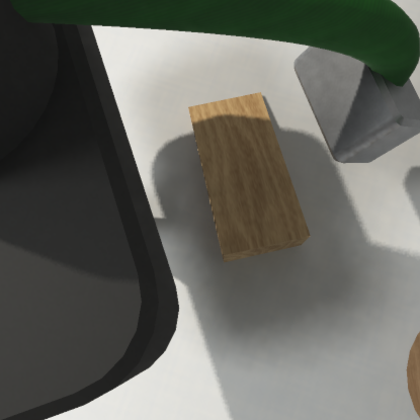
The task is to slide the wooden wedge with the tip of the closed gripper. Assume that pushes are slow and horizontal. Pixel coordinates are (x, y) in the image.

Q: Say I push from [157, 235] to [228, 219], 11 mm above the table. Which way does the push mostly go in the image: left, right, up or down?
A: right

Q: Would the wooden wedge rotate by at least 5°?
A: Yes.
